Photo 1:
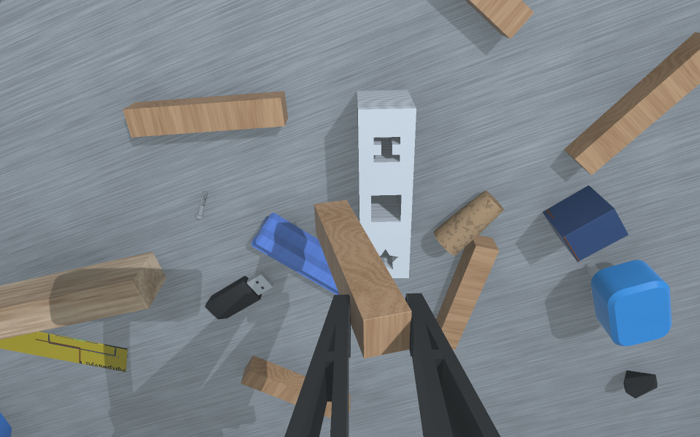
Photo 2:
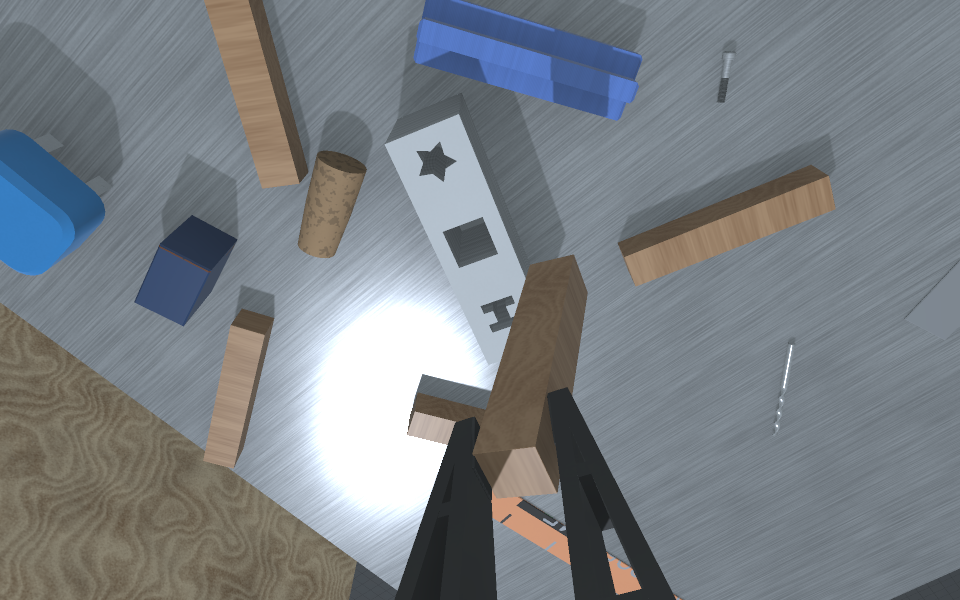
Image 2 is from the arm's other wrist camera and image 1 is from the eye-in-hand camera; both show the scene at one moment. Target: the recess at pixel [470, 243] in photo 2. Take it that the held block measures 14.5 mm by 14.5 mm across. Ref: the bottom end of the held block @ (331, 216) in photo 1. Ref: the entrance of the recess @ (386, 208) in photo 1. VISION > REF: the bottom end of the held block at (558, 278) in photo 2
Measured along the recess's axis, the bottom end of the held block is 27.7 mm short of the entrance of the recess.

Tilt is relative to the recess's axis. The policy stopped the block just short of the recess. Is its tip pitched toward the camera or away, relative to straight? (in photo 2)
Its tip is pitched toward the camera.
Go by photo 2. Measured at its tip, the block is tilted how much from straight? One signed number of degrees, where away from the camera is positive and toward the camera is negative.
-5°
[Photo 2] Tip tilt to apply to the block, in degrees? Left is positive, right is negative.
+13°
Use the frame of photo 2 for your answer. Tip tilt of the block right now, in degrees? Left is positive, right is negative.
-13°
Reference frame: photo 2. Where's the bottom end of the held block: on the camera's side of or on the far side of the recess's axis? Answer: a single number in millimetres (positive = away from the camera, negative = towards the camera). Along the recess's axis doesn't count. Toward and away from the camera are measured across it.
3.7
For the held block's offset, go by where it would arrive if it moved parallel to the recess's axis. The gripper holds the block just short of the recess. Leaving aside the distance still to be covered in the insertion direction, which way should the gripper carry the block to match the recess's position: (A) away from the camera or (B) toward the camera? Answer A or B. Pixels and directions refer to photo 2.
B
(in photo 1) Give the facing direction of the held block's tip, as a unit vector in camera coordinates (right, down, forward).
[-0.24, -0.44, 0.87]
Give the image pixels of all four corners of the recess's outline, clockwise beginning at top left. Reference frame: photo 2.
(442, 231), (482, 216), (498, 253), (459, 268)
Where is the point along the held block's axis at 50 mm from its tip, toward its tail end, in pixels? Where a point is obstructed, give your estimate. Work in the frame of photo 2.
(535, 382)
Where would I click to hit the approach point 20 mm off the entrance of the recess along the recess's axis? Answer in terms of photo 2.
(469, 267)
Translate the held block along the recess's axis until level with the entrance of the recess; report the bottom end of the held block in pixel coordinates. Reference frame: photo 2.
(550, 243)
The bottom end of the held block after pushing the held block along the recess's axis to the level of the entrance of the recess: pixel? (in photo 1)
(333, 190)
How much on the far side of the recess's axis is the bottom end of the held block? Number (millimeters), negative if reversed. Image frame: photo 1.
-11.5
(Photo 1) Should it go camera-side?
No.
